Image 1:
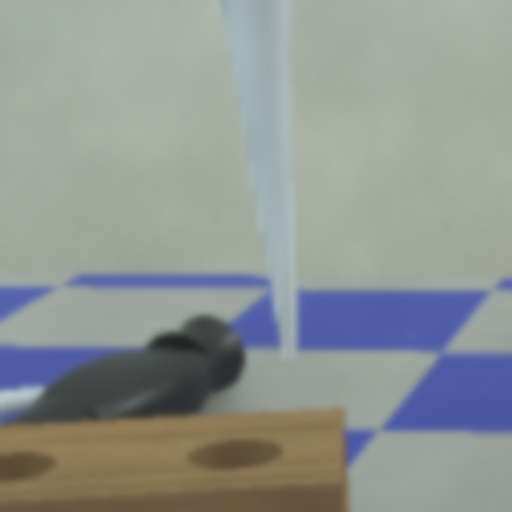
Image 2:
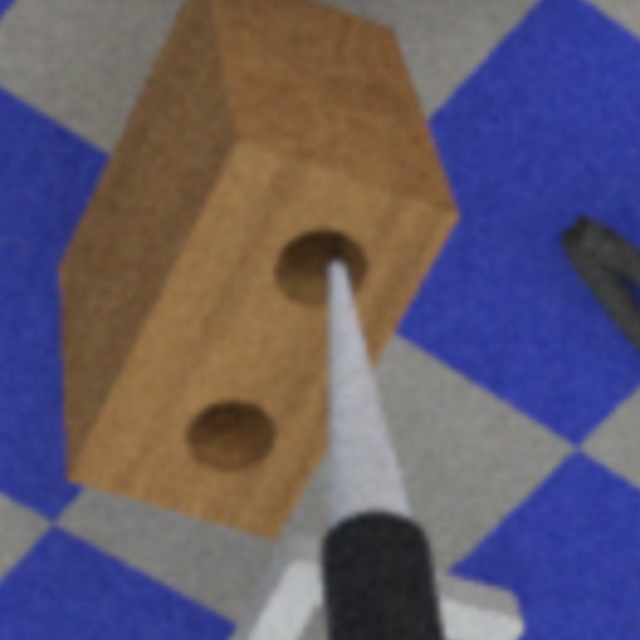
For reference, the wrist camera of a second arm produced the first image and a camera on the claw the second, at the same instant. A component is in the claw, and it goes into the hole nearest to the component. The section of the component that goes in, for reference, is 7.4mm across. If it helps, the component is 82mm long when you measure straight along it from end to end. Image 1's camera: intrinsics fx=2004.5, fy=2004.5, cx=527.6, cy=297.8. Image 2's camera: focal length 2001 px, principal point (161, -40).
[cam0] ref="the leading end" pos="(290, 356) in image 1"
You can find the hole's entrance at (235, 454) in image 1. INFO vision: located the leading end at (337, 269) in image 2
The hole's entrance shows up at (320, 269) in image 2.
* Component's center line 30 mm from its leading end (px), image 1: (262, 80)
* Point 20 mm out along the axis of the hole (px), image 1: (222, 274)
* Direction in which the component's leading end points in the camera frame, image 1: [0.07, 0.98, 0.19]
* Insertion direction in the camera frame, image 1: [0.03, 0.97, 0.24]
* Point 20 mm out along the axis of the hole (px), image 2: (348, 386)
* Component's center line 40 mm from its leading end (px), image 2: (374, 548)
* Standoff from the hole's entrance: 10 mm
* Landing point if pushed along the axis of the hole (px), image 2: (324, 215)
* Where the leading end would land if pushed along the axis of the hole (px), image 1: (295, 443)

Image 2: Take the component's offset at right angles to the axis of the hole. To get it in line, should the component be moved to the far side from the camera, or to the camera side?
To the far side from the camera, 7 mm.

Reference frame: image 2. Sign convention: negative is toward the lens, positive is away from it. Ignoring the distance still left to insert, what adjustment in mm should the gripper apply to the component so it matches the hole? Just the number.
7

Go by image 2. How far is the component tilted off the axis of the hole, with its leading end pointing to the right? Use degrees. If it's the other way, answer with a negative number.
4
